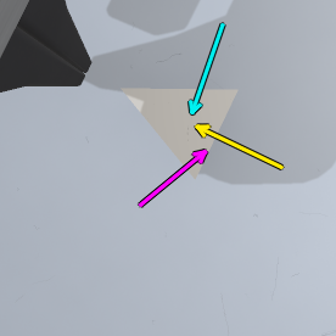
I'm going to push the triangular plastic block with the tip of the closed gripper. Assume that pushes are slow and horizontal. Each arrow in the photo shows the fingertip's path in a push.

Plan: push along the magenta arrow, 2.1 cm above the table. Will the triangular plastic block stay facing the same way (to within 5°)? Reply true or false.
false
